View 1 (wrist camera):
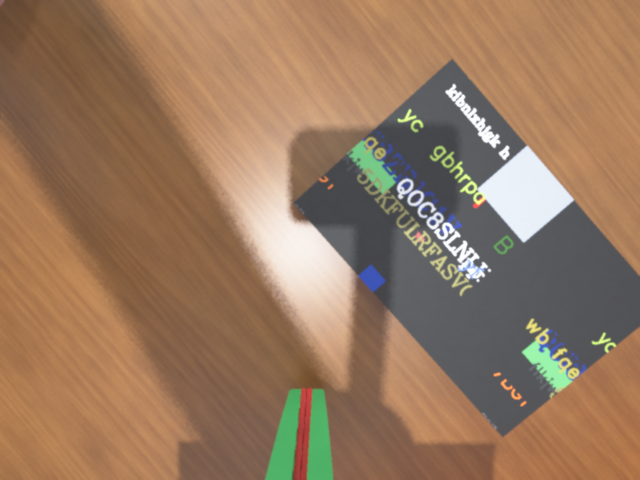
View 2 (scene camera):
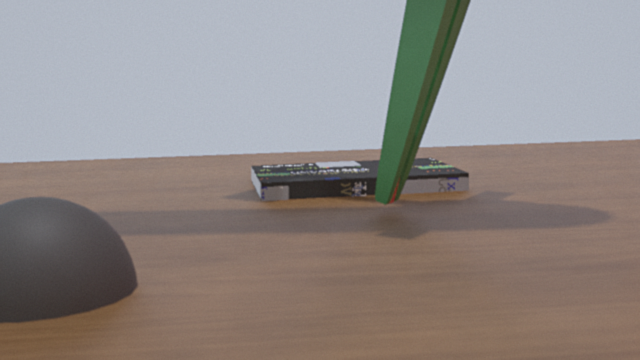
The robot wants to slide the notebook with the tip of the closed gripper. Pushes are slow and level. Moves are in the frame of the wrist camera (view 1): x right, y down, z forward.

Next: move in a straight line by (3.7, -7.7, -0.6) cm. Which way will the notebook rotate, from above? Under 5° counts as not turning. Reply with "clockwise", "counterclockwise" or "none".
clockwise
